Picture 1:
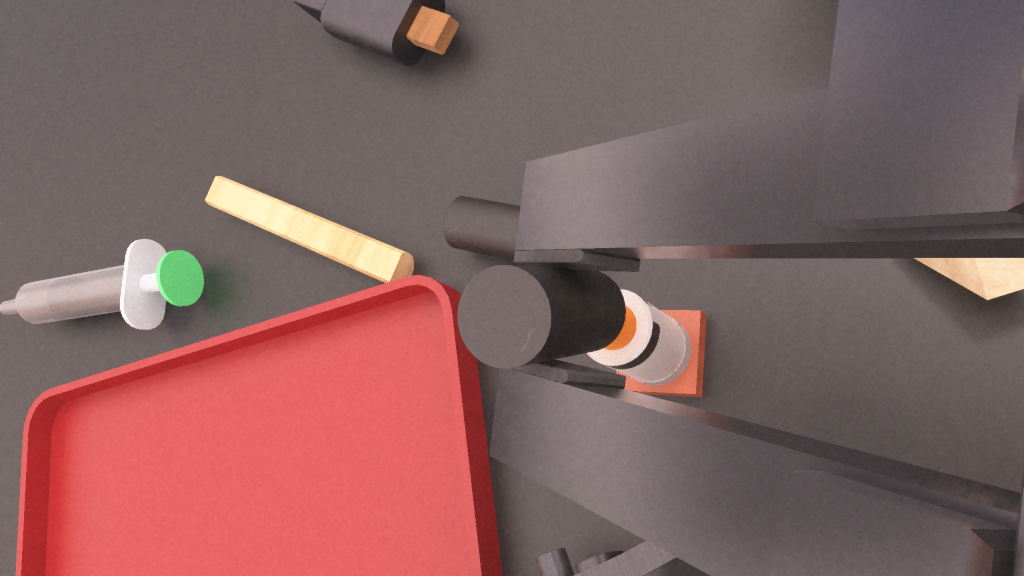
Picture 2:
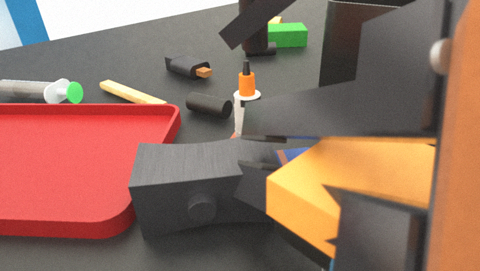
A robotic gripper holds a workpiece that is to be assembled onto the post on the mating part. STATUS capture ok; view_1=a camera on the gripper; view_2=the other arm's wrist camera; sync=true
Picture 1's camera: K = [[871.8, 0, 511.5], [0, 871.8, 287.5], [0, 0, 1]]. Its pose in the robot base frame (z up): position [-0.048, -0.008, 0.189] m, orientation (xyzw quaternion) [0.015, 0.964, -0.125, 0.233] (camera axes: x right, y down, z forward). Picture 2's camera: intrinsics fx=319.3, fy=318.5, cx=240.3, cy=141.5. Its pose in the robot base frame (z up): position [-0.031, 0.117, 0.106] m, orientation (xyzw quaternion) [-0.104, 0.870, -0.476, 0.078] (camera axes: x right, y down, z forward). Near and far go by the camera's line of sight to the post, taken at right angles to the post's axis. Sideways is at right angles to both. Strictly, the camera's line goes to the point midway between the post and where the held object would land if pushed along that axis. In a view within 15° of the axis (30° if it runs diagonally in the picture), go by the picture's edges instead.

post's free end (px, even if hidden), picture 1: [576, 305]
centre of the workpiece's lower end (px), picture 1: [586, 310]
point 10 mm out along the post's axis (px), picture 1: [552, 292]
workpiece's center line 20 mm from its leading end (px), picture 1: [538, 314]
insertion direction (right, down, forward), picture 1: [0.45, 0.23, 0.86]
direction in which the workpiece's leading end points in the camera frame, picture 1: [0.42, 0.00, 0.91]
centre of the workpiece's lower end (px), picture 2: [254, 46]
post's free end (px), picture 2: [246, 60]
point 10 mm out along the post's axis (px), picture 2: [245, 41]
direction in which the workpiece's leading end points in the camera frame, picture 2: [0.07, 0.69, 0.72]
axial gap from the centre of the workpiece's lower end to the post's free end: 8.7 mm
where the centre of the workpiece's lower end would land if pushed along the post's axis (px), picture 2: [255, 63]
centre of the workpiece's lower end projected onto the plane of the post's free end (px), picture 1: [605, 321]
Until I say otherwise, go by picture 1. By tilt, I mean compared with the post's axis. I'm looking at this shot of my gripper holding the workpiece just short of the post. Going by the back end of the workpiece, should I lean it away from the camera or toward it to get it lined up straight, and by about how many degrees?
Away from the camera, 8.7°
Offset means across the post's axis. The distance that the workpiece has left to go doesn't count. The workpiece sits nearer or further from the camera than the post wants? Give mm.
Nearer, 6.4 mm.
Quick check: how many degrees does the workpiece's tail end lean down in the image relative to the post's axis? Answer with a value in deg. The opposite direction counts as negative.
10.9
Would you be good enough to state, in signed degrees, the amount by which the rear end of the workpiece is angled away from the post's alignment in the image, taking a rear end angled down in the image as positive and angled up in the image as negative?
+10.9°
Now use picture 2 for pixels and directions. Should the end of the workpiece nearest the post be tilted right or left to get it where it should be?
left
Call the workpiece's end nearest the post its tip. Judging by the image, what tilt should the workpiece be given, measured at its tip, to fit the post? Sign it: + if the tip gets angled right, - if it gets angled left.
-1.6°
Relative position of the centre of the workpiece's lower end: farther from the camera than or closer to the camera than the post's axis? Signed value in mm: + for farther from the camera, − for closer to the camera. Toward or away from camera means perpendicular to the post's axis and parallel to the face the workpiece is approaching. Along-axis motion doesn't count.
-4.5
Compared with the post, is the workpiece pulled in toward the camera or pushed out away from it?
Pulled in
